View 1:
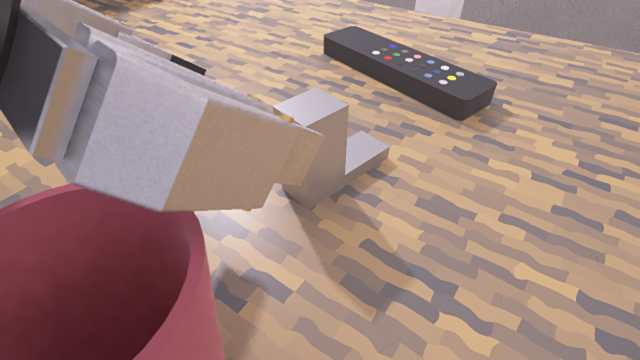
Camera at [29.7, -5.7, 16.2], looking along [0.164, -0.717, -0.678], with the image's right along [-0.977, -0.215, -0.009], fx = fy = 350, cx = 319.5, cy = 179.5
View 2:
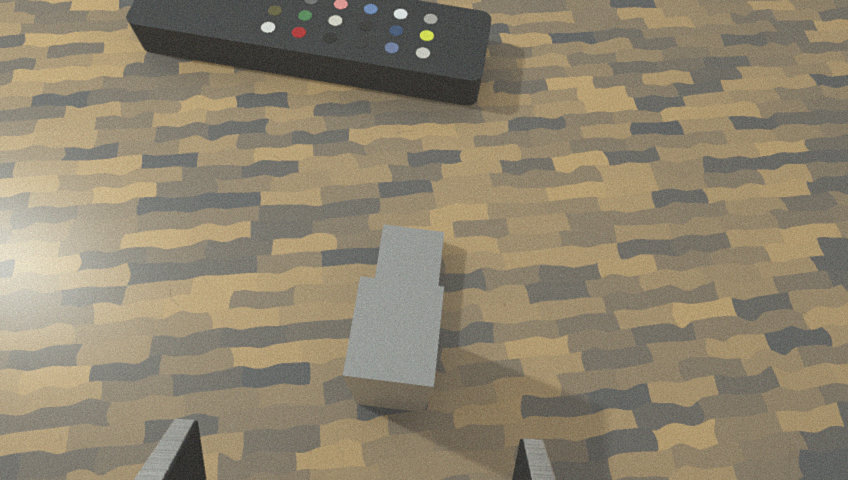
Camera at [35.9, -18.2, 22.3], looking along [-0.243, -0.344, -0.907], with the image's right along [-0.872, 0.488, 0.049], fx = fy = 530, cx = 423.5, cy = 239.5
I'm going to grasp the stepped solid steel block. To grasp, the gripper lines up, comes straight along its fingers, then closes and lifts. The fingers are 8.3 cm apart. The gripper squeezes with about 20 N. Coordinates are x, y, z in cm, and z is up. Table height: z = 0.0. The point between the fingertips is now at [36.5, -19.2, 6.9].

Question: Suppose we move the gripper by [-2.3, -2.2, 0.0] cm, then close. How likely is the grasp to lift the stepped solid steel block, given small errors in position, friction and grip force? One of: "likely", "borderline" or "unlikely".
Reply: borderline

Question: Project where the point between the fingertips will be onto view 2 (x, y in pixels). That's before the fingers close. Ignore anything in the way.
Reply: [397, 350]
